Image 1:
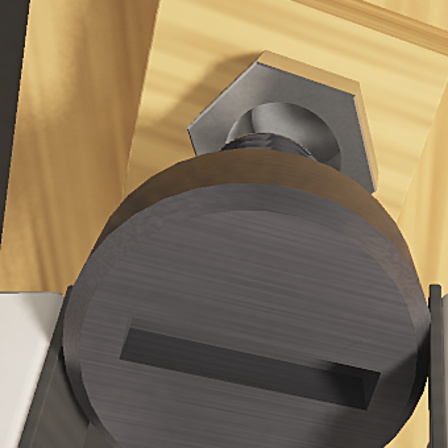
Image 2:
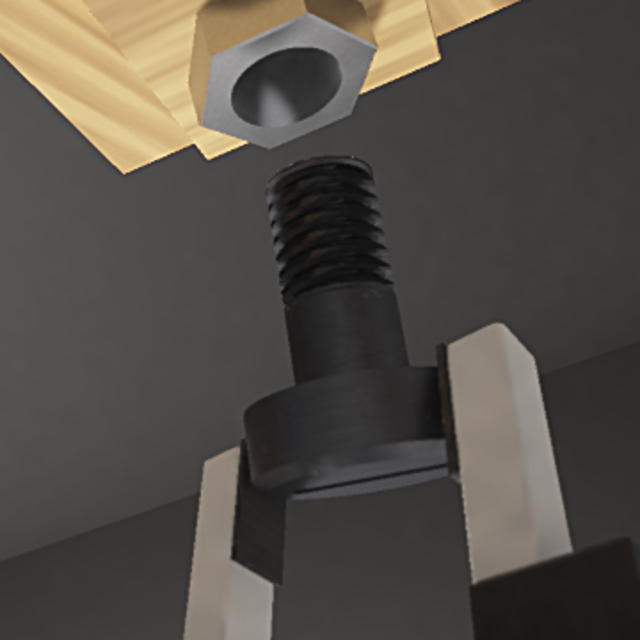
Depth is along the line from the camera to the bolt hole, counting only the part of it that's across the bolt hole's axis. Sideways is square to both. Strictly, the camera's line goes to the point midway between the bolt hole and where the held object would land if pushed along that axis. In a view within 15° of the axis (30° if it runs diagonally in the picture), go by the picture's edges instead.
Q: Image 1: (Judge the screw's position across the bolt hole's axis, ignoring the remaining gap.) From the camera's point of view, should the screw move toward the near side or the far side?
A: Toward the far side.
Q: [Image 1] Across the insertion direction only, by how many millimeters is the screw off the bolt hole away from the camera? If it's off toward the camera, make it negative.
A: -1 mm
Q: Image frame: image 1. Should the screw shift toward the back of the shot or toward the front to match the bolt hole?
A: Toward the back
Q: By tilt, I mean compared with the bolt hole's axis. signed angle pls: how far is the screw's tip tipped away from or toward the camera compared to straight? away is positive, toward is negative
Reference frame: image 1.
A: +4°
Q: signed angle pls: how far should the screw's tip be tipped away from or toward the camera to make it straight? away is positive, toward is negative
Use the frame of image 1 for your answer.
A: -4°
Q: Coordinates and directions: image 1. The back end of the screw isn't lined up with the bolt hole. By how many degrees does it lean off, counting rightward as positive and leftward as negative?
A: +7°
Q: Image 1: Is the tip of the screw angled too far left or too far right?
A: Too far left
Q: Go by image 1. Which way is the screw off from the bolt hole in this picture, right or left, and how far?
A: Left, 1 mm
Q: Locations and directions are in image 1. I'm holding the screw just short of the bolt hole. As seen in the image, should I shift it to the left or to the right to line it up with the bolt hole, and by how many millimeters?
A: To the right, 1 mm
